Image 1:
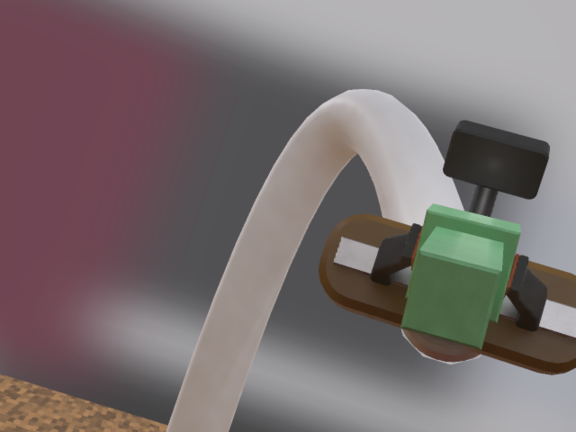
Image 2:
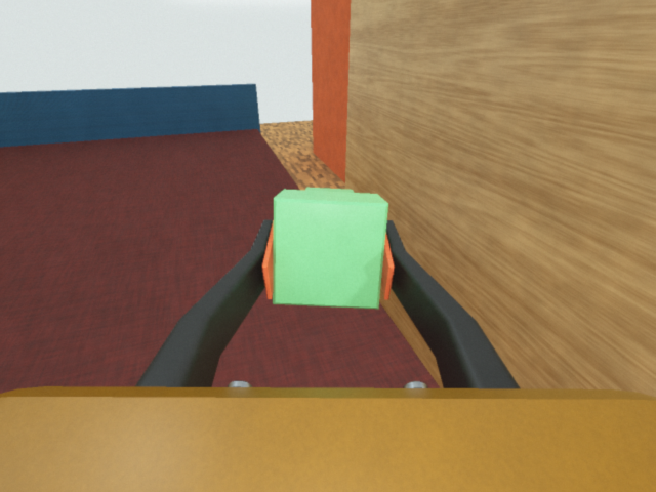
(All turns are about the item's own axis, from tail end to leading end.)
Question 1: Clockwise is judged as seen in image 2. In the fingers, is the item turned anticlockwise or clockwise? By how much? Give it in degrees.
Clockwise, 3°
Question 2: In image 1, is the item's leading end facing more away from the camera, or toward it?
Toward
